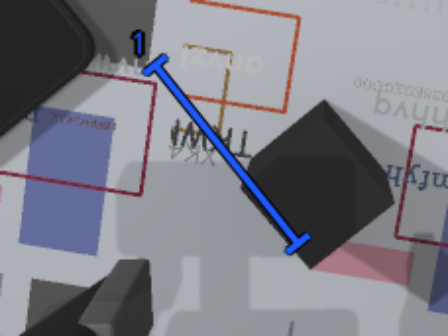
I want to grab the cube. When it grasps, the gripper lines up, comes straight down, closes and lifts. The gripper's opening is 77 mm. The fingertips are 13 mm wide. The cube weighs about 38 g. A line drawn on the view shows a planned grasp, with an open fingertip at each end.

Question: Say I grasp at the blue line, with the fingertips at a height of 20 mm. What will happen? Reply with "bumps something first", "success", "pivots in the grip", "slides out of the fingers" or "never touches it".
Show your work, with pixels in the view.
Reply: Open fingertips: [155, 65] and [297, 243]
Way in: a finger hits the cube at [323, 258].
Answer: bumps something first
